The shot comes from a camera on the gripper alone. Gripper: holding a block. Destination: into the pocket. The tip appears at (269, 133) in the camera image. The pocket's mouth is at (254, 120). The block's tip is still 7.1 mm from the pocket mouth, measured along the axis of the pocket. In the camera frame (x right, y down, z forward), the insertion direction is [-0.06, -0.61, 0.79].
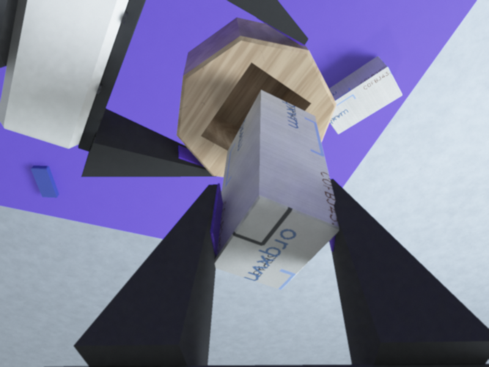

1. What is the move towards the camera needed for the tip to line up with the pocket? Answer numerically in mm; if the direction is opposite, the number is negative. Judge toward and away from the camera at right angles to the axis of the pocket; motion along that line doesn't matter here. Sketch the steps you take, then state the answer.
Tip at (269, 133), pocket at (254, 120)
Gap along the axis ≈ 7.1 mm
Pushed straight in, it lands at (267, 127)
Its miss has a component of 9.6 px further from the camera
Scale that way ≈ 1.72 px/mm
Offset = 9.6 / 1.72 = 5.6 mm
Answer: 5.6
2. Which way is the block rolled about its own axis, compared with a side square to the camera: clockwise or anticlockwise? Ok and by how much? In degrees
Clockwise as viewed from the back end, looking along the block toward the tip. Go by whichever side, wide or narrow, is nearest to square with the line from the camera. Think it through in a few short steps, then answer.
Across its tip, its midline runs from (244, 122) to (293, 144)
Square to the camera, that would run from (241, 134) to (297, 132)
So it's rolled about 29° clockwise
Answer: 29° clockwise
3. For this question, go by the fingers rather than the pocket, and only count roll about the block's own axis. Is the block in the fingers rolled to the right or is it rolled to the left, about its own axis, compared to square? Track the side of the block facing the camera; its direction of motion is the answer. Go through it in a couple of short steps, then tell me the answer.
Across its tip, its midline runs from (244, 122) to (293, 144)
Square in the fingers, that would run from (241, 135) to (297, 132)
So it's rolled about 31° to the right
Answer: Right
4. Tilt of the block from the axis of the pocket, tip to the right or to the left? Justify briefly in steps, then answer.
Tip at (269, 133)
50 mm back along its center line: (270, 200)
If it were straight, that would be at (284, 197)
The difference has a component of 14.0 px to the left
At about 2.57 px/mm, that's 14.0 / 2.57 = 5.4 mm
Its back end leans asin(5.4 / 50) = 6° that way, so its tip points to the right
Answer: Right
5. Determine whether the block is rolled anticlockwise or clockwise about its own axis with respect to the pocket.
Anticlockwise
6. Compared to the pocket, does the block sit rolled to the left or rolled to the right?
Left
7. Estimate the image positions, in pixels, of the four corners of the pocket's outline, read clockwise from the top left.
(251, 62), (311, 103), (257, 167), (200, 136)
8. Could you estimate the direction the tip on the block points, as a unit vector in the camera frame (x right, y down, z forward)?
[0.05, -0.63, 0.77]
